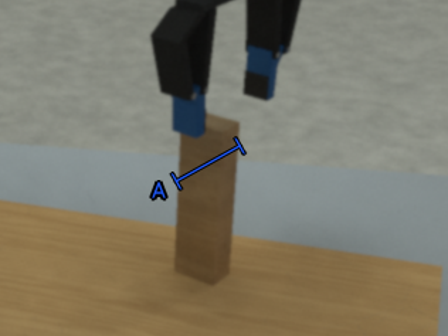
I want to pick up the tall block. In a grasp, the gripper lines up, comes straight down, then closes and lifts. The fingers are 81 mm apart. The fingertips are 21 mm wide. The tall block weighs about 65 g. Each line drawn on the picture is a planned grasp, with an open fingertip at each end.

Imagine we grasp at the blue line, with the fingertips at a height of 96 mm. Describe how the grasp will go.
It's held firmly, and lifts cleanly.
